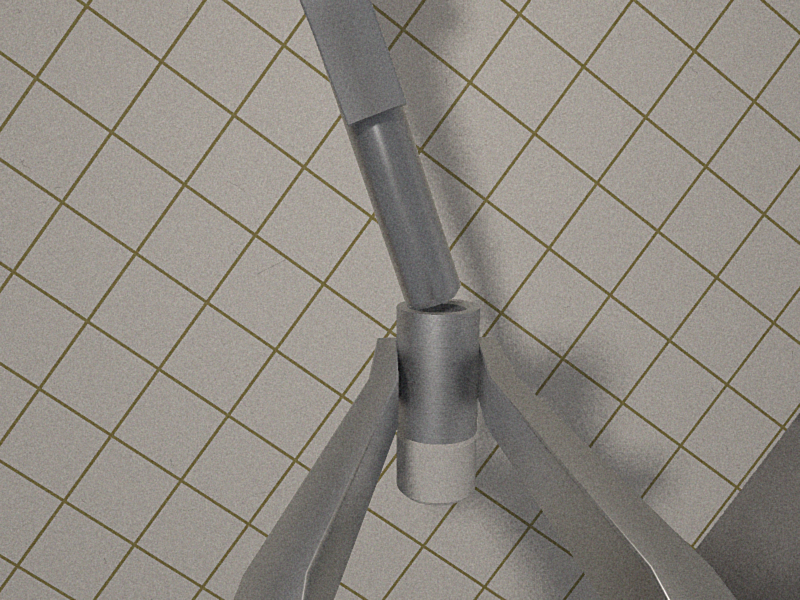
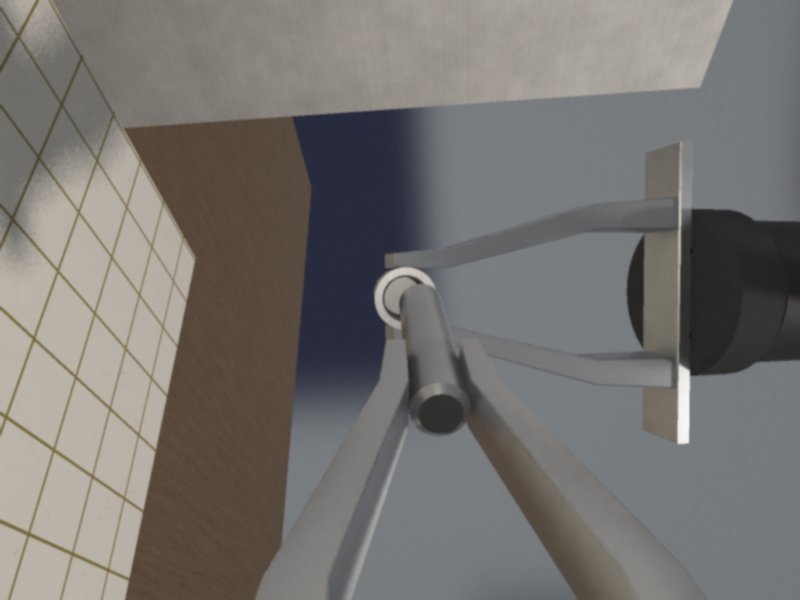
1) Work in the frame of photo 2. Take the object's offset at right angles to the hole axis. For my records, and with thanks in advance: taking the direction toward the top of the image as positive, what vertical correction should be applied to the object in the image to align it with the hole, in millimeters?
+1.1 mm
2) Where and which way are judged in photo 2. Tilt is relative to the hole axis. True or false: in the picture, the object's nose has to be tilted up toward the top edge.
False
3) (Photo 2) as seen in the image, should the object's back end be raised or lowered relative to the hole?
it should be raised.
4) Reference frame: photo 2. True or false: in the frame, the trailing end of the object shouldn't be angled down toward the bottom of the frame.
True
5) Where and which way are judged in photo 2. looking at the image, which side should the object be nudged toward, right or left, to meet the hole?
left
